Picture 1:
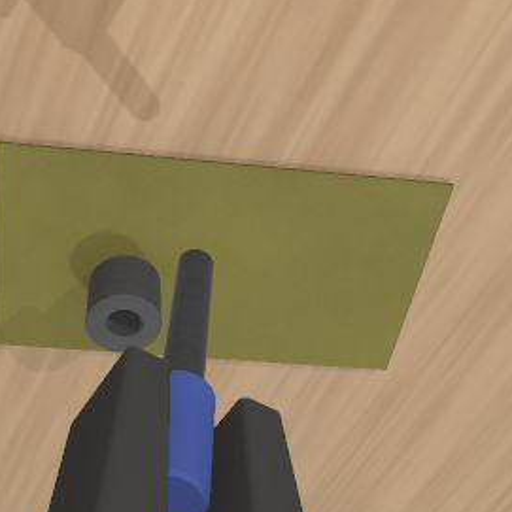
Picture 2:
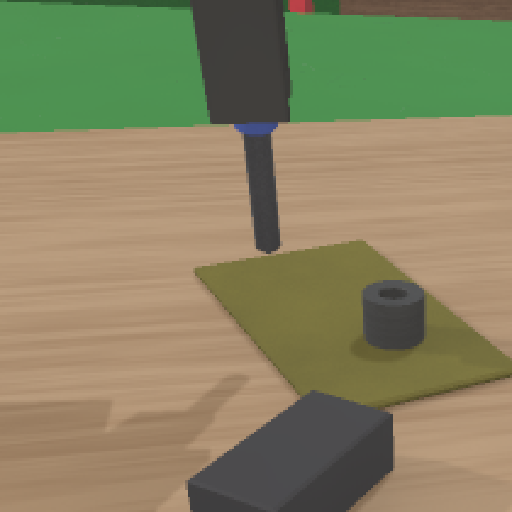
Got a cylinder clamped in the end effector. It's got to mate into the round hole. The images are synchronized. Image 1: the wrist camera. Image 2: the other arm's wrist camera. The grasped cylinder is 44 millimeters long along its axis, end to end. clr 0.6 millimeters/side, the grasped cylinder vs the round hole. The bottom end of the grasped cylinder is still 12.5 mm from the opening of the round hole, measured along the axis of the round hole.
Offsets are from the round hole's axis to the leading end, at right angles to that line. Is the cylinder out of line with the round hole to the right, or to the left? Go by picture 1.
right
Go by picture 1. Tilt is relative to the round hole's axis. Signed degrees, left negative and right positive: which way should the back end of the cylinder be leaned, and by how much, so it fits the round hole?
+8°
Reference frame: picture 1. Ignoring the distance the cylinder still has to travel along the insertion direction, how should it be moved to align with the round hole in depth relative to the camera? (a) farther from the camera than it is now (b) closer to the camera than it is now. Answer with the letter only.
a
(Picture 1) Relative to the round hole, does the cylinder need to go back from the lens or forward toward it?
Back from the lens, 26 mm.
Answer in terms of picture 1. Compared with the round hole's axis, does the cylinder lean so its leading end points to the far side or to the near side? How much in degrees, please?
far side, 4°
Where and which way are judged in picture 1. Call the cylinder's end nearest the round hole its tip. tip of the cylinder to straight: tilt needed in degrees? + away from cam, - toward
-4°
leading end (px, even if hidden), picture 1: (196, 261)
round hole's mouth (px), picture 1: (123, 324)
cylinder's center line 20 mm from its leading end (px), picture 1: (186, 345)
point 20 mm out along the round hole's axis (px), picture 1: (121, 408)
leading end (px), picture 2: (268, 248)
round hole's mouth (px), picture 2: (393, 292)
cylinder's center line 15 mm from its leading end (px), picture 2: (262, 188)
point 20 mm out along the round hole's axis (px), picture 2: (391, 213)
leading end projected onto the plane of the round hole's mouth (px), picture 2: (273, 297)
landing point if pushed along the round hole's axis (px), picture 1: (191, 217)
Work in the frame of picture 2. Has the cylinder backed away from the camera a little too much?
No
